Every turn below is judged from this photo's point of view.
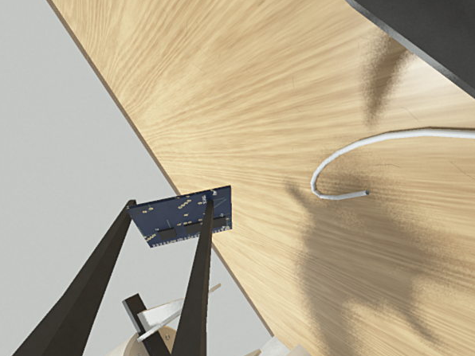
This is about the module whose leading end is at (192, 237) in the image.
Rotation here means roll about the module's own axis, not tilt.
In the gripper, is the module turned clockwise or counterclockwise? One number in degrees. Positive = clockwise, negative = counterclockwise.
-15
